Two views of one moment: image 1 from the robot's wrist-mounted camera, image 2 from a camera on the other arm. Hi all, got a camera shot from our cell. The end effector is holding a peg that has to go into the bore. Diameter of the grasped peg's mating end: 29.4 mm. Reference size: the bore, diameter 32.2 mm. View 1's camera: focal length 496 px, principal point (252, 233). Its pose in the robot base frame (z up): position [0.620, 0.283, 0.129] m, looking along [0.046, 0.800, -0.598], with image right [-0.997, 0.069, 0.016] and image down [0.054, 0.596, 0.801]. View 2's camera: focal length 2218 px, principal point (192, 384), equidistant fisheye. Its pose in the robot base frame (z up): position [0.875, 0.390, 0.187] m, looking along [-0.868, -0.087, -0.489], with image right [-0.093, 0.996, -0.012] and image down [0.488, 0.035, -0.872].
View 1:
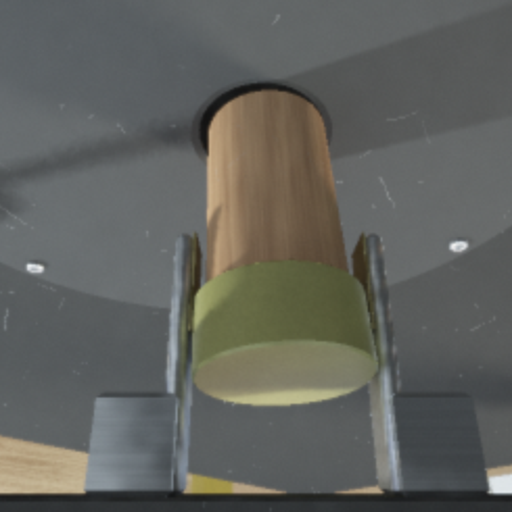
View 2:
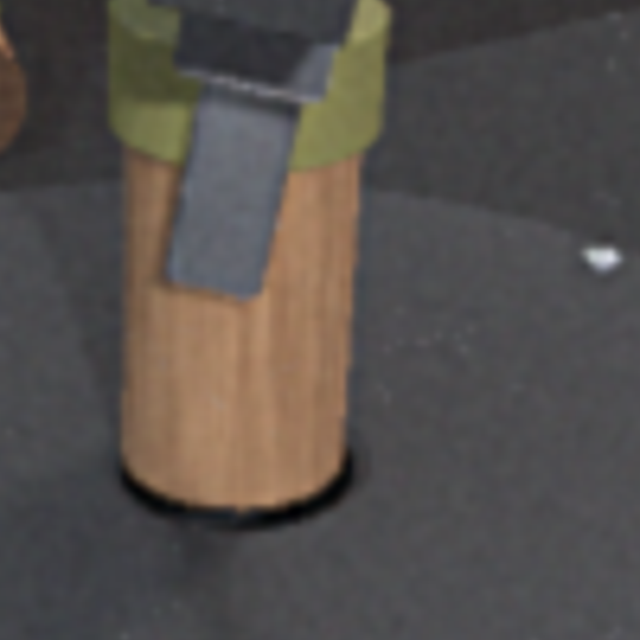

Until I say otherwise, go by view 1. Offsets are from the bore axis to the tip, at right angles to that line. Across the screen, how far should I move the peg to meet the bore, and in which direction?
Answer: 1.3 mm to the left

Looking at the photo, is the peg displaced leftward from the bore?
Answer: No

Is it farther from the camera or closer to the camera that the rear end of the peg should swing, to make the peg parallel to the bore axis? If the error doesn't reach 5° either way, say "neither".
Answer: neither

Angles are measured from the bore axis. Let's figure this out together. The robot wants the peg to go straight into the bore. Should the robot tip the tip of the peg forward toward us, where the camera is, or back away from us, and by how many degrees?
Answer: Back away from us, 2 degrees.

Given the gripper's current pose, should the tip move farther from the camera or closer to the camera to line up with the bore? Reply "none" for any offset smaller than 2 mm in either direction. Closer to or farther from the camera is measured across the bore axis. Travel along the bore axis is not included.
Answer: none

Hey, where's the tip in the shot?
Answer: (266, 136)

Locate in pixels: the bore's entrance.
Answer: (261, 137)

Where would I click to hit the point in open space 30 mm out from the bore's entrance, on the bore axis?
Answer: (265, 230)

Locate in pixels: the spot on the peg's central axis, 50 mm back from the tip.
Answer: (279, 315)

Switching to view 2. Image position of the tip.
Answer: (231, 449)

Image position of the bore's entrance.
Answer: (237, 459)

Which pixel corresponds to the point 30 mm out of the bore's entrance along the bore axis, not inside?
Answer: (236, 257)

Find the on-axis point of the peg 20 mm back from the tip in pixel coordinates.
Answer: (237, 316)

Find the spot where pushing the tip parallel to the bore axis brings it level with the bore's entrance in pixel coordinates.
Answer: (231, 454)

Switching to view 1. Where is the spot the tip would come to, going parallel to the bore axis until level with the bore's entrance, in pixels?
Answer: (266, 134)

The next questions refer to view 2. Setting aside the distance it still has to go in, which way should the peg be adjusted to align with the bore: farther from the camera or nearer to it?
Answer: Nearer
